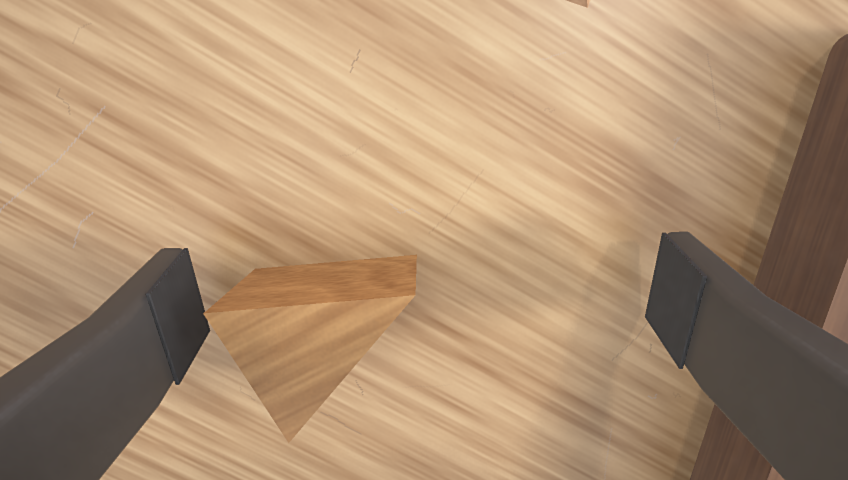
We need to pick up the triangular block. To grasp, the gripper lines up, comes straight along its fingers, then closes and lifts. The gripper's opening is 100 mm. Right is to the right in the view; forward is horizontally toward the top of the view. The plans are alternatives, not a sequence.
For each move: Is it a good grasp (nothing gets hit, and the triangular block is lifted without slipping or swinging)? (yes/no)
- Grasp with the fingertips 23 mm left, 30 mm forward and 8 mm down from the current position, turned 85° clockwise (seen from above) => no
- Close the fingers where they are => yes
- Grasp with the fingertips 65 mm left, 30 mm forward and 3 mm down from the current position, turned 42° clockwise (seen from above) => no
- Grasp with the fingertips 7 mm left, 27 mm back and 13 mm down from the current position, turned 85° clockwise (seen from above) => no
